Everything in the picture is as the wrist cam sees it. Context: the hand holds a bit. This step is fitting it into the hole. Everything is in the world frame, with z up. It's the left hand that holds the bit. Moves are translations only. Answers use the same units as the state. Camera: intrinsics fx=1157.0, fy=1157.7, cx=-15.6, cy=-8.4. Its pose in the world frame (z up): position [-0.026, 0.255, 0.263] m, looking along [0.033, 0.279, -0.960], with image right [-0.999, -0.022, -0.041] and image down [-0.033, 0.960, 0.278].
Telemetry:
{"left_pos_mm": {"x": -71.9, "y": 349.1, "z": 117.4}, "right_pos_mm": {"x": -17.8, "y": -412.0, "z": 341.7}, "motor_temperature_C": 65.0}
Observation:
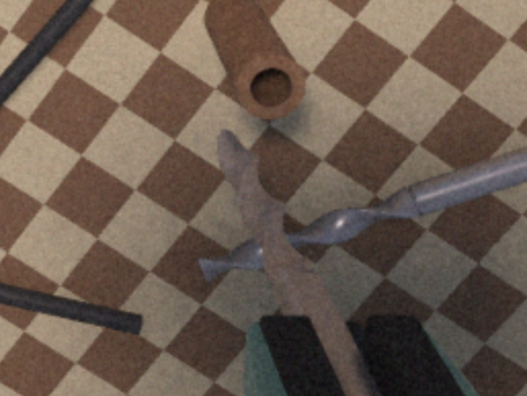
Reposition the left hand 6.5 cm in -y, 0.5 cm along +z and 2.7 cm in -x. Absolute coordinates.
{"x": -98.9, "y": 284.1, "z": 122.4}

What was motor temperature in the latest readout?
65.0 C
